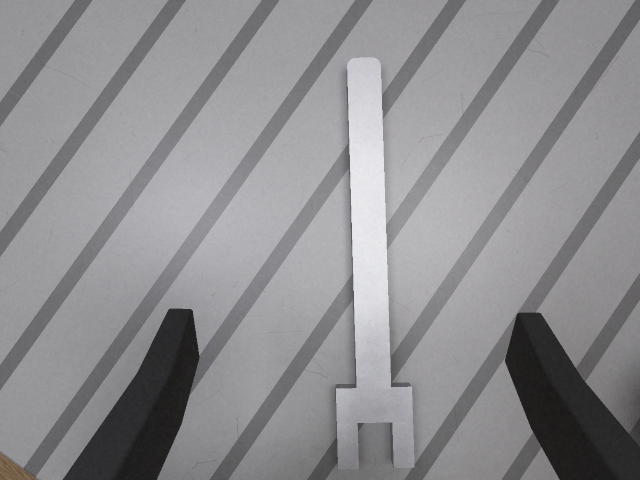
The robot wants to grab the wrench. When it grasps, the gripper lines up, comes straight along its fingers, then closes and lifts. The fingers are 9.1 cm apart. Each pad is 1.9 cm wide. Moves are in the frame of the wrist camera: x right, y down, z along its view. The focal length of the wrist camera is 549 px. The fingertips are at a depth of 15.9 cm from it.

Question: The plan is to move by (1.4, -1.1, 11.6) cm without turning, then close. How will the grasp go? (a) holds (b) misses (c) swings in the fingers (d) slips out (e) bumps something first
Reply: a

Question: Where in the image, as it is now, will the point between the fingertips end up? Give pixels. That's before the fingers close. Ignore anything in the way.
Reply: (367, 274)
